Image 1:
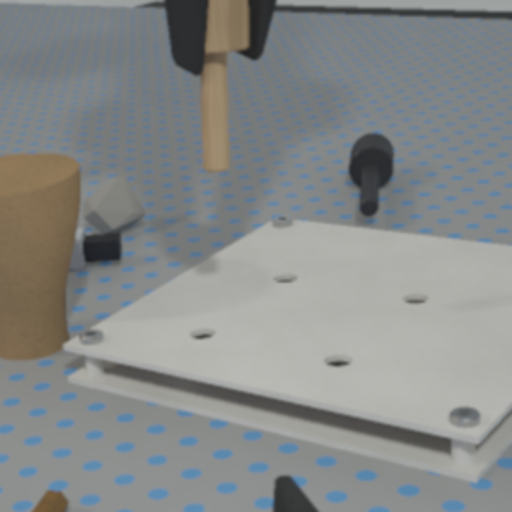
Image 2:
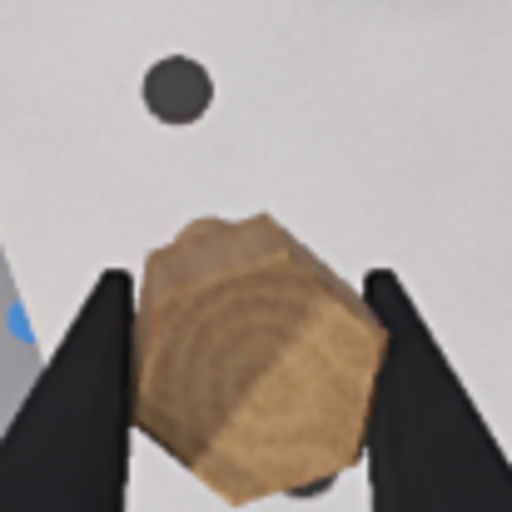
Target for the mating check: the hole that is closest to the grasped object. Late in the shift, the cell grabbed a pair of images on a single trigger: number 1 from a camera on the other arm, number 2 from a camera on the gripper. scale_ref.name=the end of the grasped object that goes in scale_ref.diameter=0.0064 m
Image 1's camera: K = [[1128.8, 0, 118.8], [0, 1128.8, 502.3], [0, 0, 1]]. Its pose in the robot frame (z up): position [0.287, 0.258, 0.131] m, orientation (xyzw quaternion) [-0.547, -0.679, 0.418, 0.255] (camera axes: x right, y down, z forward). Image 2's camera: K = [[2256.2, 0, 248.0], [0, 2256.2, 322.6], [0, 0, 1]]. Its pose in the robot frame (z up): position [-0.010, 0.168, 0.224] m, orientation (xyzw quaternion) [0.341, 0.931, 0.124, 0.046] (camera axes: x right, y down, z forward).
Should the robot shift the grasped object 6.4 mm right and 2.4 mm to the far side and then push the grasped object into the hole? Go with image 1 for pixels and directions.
No. That move goes the wrong way. Swing the grasped object's back end 2° left and 6° to the near side, pivoting on its leading end. Move the grasped object 6.4 mm left and 2.4 mm to the far side. Then guide it straight in.
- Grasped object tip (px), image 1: (216, 170)
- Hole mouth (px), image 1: (202, 333)
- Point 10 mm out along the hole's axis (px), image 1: (199, 298)
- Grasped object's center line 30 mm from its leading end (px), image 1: (212, 36)
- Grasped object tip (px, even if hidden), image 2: (209, 255)
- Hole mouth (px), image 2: (177, 91)
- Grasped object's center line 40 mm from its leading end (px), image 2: (258, 375)
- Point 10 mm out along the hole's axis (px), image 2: (174, 109)
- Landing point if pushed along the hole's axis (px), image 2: (217, 150)
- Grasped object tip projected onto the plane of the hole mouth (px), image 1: (227, 335)
